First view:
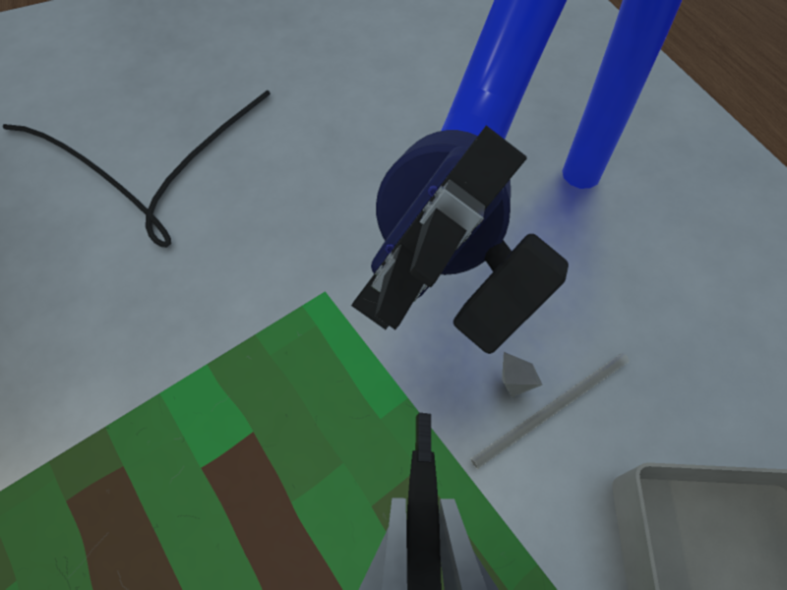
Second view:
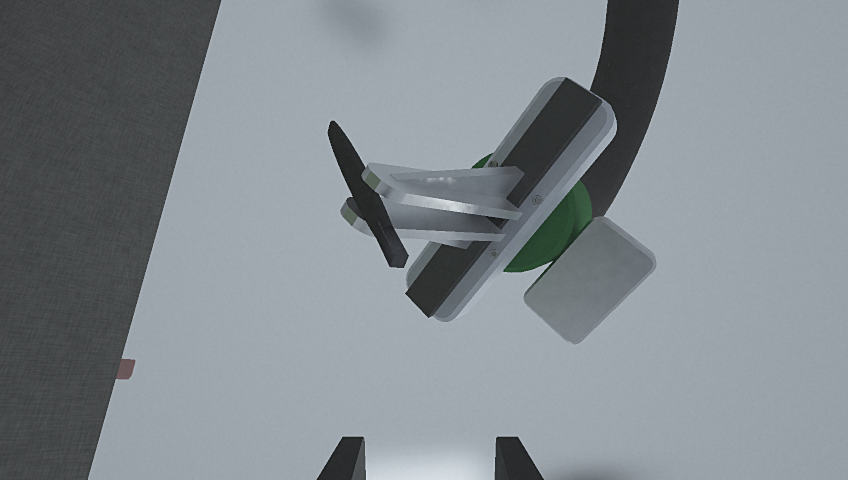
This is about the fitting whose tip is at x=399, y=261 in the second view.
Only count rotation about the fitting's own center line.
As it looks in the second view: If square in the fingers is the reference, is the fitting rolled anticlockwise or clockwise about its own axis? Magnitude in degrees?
anticlockwise, 13.2°
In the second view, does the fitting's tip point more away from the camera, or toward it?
toward
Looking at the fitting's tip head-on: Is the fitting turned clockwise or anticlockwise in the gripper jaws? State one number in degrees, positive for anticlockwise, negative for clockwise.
13.2
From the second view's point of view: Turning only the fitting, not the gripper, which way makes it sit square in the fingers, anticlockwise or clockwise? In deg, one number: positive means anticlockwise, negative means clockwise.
-13.2
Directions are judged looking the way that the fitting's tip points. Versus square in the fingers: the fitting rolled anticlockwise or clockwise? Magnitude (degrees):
clockwise, 13.2°
